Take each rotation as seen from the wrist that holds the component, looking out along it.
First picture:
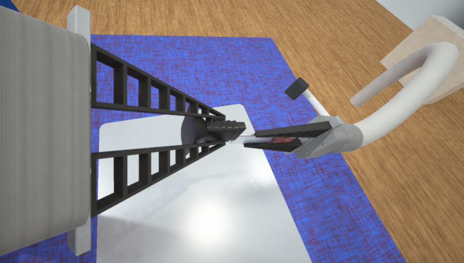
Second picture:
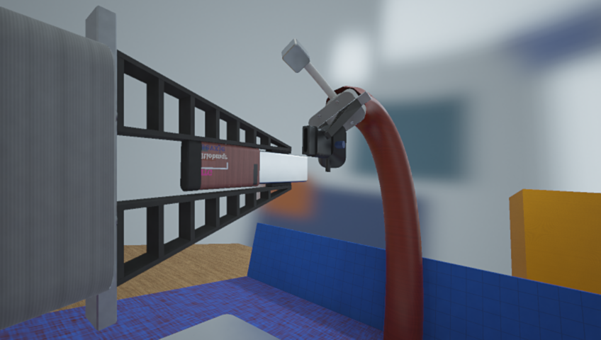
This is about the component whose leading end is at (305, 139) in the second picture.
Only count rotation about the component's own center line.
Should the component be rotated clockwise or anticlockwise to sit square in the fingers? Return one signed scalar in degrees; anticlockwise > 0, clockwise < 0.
-30

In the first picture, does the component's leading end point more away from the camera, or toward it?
Away
